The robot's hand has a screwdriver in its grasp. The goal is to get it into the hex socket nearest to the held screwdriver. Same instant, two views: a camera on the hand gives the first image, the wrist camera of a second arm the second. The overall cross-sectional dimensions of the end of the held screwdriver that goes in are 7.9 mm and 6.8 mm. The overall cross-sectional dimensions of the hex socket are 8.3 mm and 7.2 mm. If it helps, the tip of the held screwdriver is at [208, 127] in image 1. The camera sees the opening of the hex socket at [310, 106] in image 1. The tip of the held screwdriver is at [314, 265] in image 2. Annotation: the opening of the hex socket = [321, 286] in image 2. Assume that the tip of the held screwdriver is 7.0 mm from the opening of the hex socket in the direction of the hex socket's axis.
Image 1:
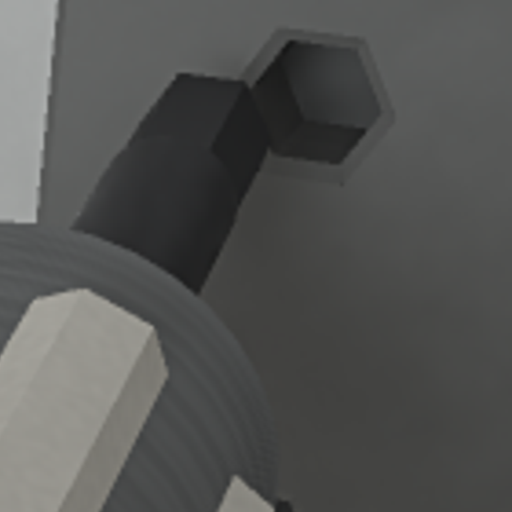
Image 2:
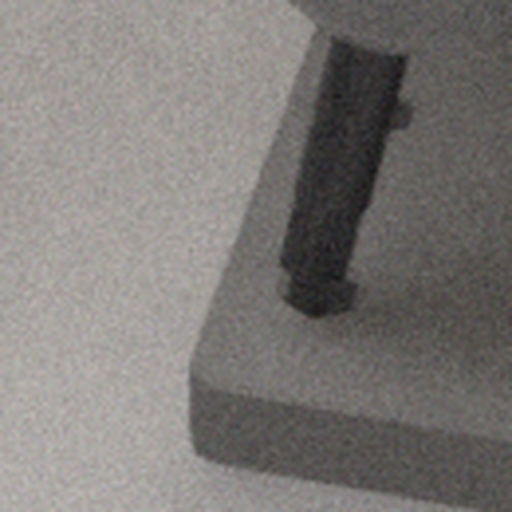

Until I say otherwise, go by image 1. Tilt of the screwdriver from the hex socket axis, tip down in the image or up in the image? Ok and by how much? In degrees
9° up

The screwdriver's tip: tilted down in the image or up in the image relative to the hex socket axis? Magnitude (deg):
9° up

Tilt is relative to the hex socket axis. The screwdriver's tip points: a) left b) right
a
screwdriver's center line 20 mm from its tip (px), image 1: [124, 280]
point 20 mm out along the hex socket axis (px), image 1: [227, 198]
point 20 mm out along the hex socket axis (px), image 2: [326, 140]
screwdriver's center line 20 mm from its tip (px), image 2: [352, 116]
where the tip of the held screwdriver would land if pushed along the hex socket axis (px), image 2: [312, 315]
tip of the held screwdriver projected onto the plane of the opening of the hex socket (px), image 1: [237, 98]

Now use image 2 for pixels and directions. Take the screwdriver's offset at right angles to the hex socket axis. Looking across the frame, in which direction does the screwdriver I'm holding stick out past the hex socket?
To the left.

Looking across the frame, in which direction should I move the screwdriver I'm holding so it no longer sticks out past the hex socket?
To the right.
